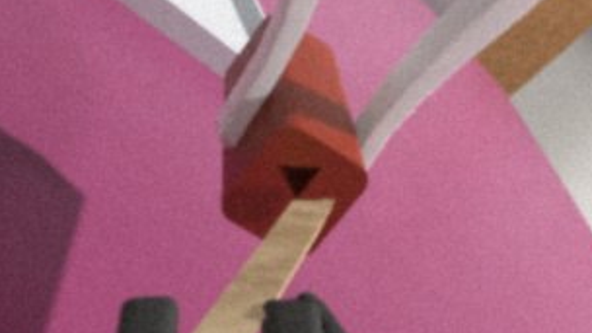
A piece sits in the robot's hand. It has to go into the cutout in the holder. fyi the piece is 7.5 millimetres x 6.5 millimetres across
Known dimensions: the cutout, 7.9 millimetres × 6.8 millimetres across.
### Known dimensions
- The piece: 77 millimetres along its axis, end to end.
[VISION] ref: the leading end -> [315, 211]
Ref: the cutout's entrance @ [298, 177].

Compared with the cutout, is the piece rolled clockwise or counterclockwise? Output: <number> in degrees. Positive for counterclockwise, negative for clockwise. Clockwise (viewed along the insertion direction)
11

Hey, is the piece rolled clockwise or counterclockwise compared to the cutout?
Counterclockwise

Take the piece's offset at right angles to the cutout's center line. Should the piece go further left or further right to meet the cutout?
left

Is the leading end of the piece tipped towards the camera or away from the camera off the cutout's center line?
Away

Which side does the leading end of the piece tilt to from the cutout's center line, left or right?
Right

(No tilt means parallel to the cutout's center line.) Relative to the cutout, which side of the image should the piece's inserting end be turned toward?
Left

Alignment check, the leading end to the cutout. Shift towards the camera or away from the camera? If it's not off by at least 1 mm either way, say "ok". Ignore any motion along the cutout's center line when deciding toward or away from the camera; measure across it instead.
Towards

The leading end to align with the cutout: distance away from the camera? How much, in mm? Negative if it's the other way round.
-3.6
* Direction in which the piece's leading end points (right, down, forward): [0.30, -0.17, 0.94]
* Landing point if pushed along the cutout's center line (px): [312, 193]
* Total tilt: 20°
